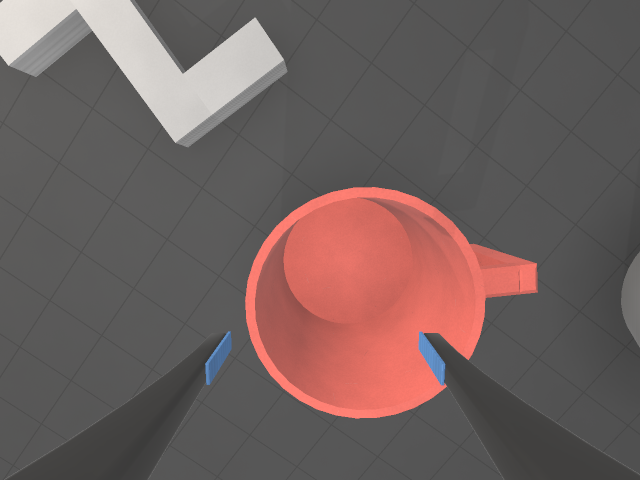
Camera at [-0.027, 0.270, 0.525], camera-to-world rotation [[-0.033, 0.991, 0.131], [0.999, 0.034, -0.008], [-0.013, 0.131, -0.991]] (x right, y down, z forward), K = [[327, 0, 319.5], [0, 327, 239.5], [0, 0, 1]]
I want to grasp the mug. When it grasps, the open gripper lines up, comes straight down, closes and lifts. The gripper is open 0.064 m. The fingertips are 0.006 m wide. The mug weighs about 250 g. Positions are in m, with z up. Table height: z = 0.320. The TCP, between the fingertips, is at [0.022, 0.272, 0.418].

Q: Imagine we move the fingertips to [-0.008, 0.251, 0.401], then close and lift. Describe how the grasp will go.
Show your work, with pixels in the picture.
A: Open fingertips: [188, 244] and [355, 244]
Their height above the table: 0.081 m
Way in: clear.
The fingers overlap it by 0.008 m from their tips.
Width at the pads: 0.007 m
Once gripped, the pads press on it about 10° from head-on.
Weight: about 250 g
Center of mass: [363, 273], 0.046 m horizontally from the middle of where it's gripped
The pads can hold that.
Answer: It's held firmly, and lifts cleanly.

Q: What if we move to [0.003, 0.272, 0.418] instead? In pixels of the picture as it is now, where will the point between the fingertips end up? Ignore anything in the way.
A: [326, 286]

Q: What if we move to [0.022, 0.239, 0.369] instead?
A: [257, 294]
